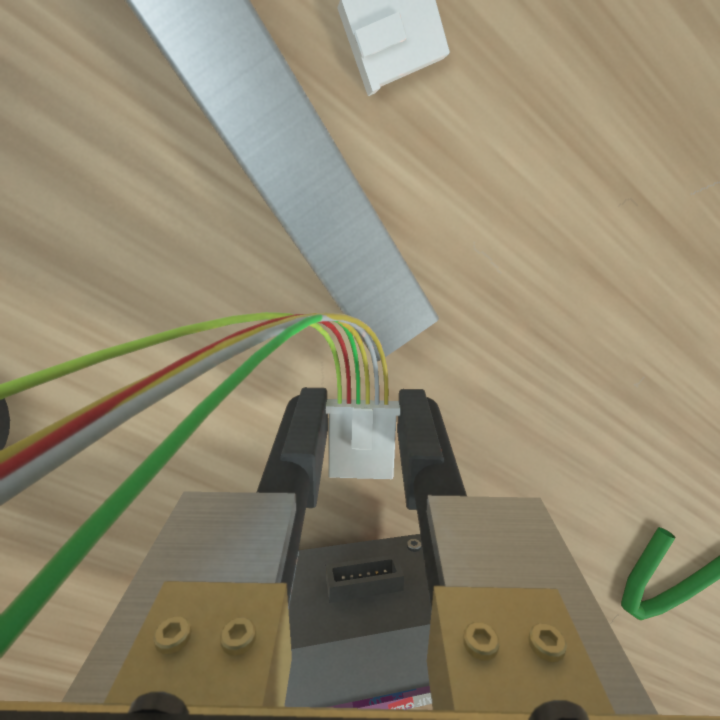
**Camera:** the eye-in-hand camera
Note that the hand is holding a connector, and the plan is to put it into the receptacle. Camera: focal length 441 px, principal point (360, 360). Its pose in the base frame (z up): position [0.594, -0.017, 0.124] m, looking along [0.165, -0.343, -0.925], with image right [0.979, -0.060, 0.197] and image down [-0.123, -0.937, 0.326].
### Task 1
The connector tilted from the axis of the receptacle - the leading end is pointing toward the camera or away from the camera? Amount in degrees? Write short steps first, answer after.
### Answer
If it were straight, the connector would be seen about 56° from end-on
It's seen about 59° from end-on
Its back end leans 59 - 56 = 3° away from the camera, so its leading end points toward the camera
Final answer: toward, 3°

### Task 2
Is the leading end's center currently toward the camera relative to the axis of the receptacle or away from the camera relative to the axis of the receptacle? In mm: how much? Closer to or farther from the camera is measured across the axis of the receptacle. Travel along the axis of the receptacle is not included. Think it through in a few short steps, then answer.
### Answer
Leading end at (360, 474), receptacle at (364, 570)
Gap along the axis ≈ 28.6 mm
Pushed straight in, it lands at (360, 555)
Its miss has a component of 14.9 px away from the camera
Scale that way ≈ 2.57 px/mm
Offset = 14.9 / 2.57 = 5.8 mm
Final answer: away, 5.8 mm

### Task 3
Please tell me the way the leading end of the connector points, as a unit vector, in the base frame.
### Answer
[-0.10, -0.99, 0.05]

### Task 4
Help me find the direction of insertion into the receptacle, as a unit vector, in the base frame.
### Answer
[-0.07, -1.00, 0.00]

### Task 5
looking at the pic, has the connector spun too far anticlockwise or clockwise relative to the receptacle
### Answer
clockwise

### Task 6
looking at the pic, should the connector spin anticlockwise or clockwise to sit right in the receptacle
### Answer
anticlockwise

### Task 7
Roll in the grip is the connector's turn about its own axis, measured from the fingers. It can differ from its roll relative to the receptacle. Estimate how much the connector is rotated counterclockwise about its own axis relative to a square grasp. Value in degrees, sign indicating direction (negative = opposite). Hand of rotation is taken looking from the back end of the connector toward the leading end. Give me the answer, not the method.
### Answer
0
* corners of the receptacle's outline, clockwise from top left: (332, 567), (392, 559), (397, 572), (334, 582)
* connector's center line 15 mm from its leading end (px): (362, 425)
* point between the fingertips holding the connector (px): (362, 410)
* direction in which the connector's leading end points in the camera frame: [-0.03, 0.96, 0.28]
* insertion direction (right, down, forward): [-0.01, 0.94, 0.33]
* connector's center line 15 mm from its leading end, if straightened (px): (361, 426)
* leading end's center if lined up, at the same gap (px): (365, 486)
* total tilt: 3°
